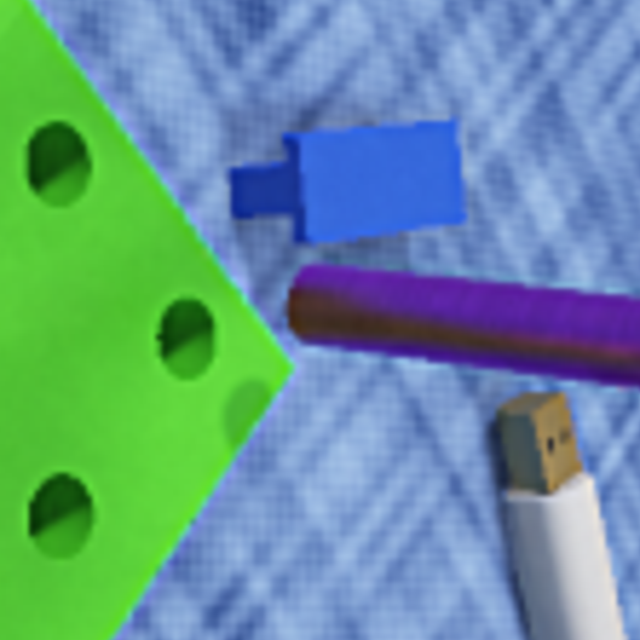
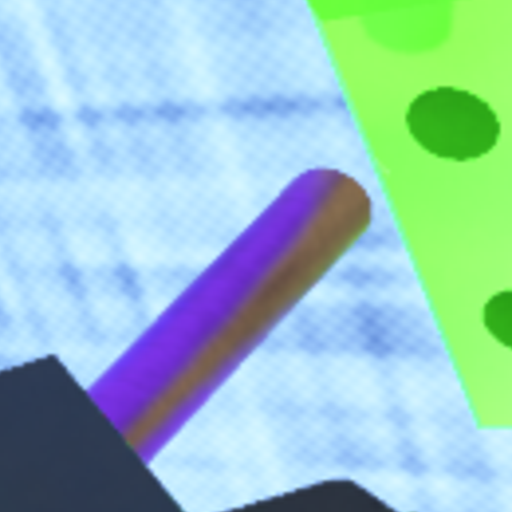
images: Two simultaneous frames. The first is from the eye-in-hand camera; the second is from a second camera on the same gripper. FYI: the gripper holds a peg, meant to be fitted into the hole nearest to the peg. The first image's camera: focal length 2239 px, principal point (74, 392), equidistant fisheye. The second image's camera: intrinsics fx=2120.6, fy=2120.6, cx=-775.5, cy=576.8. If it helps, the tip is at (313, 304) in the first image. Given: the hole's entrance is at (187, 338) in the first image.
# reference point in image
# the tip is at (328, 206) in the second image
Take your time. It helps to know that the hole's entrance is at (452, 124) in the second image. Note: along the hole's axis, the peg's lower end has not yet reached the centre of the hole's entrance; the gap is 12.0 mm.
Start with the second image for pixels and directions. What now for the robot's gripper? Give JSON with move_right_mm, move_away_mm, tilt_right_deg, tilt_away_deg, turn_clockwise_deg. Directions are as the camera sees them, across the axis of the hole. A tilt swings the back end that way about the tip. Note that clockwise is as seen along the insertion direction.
{"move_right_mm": 4.0, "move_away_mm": -3.2, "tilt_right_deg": 4, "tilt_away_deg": 6, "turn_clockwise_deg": 0}

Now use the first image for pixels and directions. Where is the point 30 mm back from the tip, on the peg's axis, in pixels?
(598, 338)

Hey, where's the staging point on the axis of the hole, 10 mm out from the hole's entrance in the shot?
(265, 339)

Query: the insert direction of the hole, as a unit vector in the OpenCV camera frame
[-0.65, -0.02, 0.76]

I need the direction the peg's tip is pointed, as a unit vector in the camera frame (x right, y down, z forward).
[-0.70, -0.12, 0.70]

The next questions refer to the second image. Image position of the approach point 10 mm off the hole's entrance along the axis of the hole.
(399, 193)

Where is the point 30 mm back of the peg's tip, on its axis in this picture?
(149, 392)

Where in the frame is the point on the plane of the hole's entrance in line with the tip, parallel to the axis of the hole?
(391, 124)

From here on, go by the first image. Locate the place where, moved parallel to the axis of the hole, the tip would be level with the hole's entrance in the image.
(219, 305)
